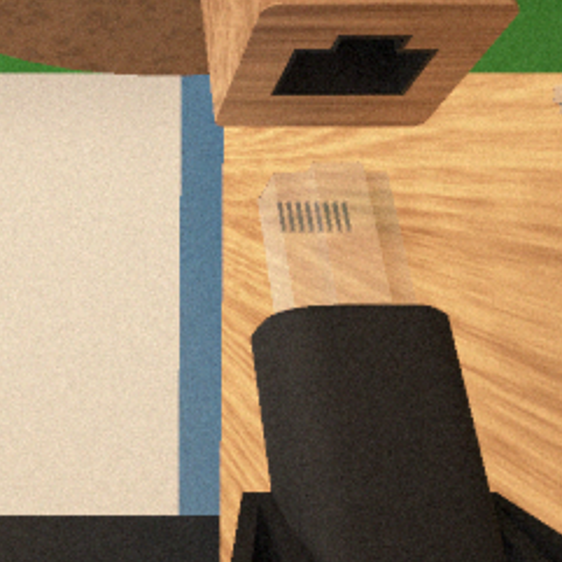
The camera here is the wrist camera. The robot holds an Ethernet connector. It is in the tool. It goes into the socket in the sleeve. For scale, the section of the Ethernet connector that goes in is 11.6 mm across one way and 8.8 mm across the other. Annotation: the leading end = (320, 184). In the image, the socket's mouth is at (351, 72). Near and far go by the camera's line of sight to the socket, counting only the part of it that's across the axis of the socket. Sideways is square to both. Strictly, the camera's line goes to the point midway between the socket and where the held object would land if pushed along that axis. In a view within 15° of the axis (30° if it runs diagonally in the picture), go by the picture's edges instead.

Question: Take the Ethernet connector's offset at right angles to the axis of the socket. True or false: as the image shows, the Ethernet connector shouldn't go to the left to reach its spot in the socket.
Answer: True
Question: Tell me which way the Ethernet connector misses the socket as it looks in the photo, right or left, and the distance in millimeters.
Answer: Left, 5 millimeters
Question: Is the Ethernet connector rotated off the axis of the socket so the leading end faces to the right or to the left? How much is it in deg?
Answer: left, 1°
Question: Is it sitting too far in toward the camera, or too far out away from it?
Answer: Too far out away from it
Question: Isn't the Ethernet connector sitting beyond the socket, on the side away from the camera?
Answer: Yes
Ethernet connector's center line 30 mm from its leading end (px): (375, 484)
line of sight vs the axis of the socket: 60°
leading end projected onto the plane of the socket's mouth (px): (311, 131)
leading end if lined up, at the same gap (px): (362, 131)
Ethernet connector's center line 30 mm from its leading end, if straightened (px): (370, 484)
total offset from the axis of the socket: 12 mm
